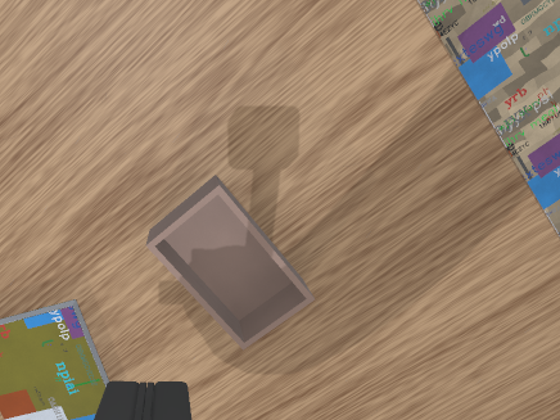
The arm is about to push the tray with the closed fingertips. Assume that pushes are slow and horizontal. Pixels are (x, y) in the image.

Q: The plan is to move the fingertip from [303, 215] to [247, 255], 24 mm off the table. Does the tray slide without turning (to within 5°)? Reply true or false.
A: true
